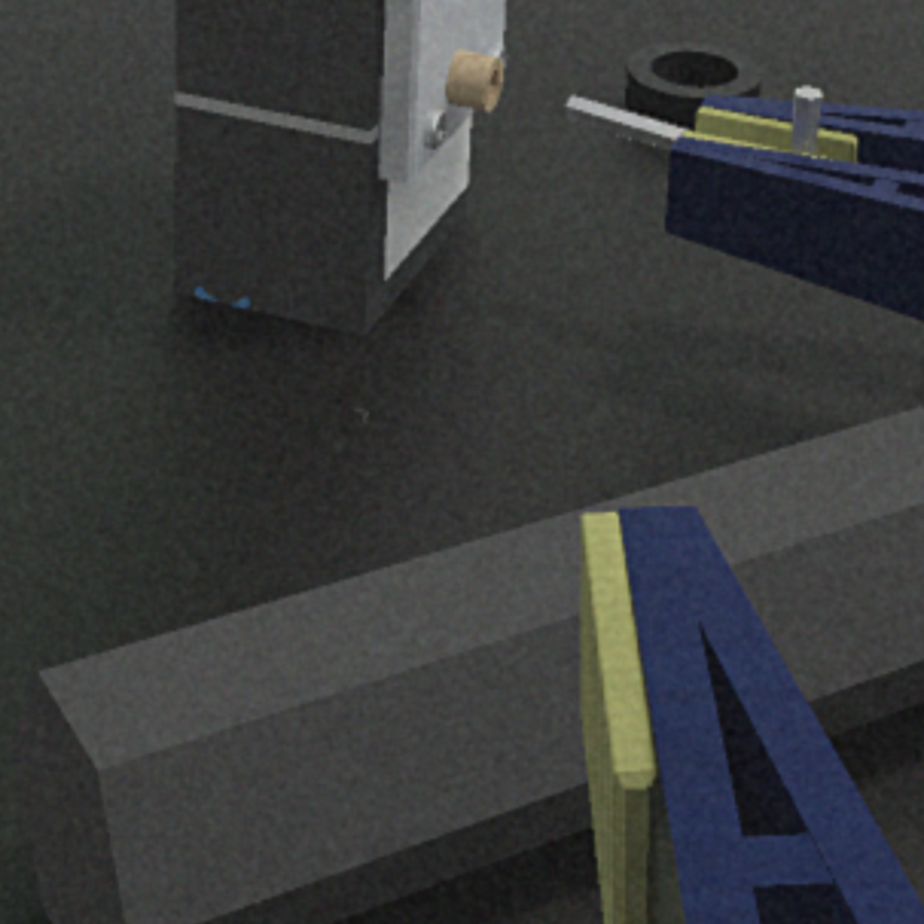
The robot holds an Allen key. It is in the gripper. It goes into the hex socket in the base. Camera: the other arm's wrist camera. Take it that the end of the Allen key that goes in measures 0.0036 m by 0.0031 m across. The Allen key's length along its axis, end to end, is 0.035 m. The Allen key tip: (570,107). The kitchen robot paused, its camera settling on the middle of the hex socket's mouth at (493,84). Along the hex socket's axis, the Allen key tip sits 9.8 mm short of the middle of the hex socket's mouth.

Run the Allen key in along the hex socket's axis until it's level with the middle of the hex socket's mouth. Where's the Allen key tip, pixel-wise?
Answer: (499,93)
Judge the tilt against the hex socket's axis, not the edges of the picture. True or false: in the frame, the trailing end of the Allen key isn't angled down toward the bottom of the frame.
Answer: False
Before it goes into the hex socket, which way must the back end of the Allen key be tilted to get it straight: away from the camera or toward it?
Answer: The back end must be tilted 10° away from the camera.
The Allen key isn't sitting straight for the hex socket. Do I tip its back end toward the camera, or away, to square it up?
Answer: Away
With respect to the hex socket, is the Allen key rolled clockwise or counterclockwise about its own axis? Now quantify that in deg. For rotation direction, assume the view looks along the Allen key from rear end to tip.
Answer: Hard to tell from this view: somewhere between 40° clockwise and 11° counterclockwise. I'd look again from closer, or from another side.
